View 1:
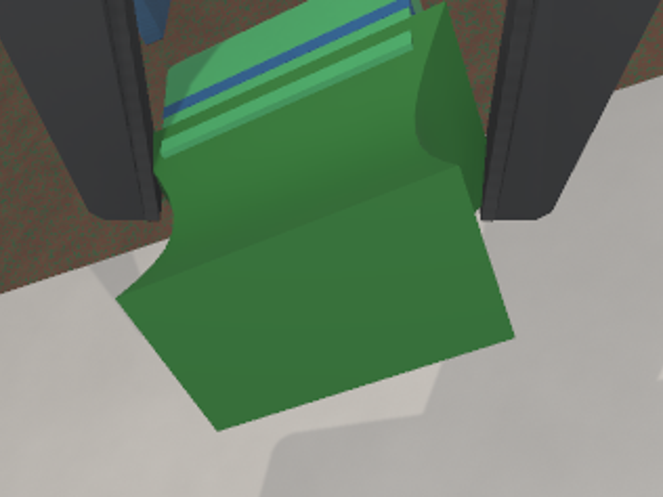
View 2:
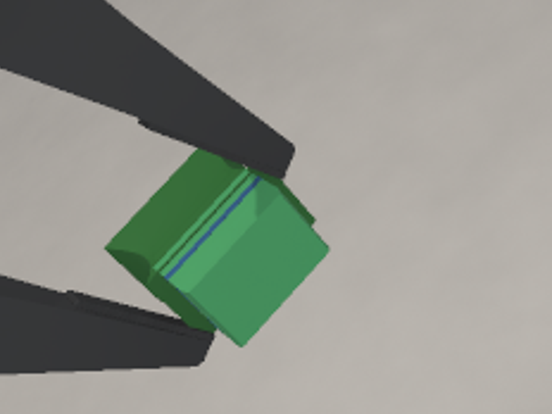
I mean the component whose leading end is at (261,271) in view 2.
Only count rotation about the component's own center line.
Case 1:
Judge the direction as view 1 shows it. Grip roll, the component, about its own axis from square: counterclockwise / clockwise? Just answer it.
Counterclockwise
